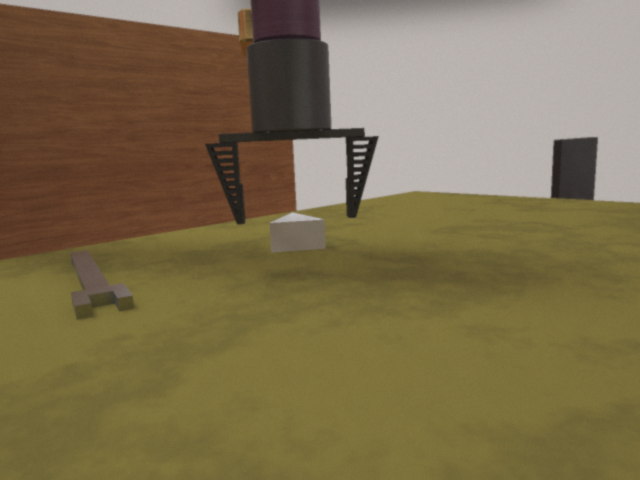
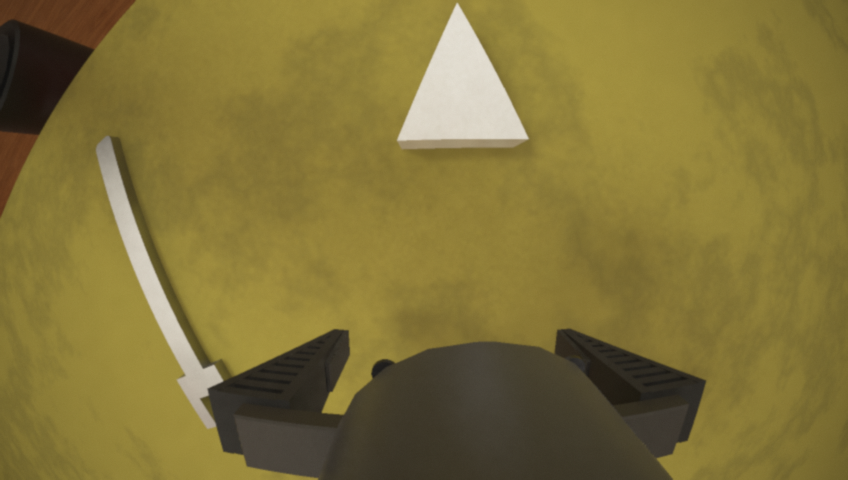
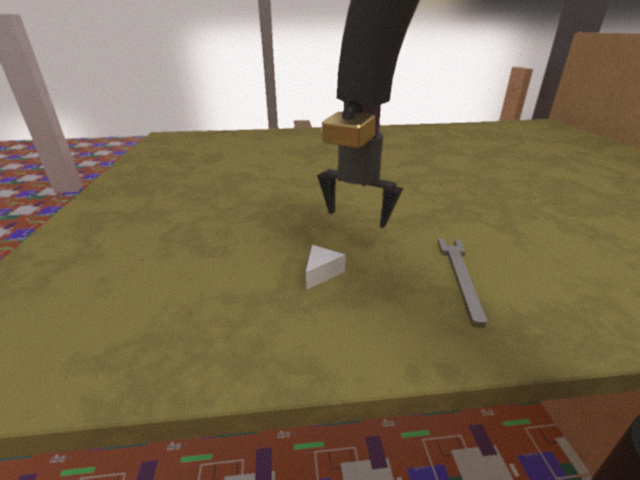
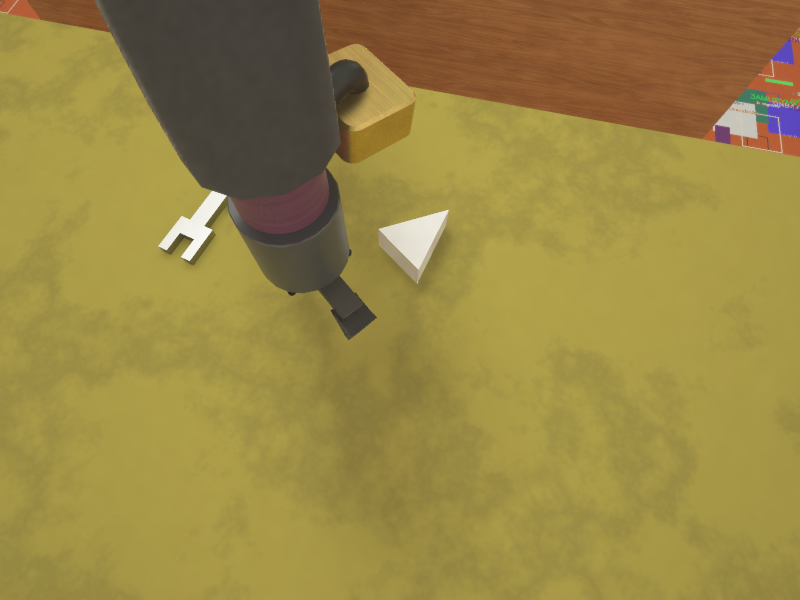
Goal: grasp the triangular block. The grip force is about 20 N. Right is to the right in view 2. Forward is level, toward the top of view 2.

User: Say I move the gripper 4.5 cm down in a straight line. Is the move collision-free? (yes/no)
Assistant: no
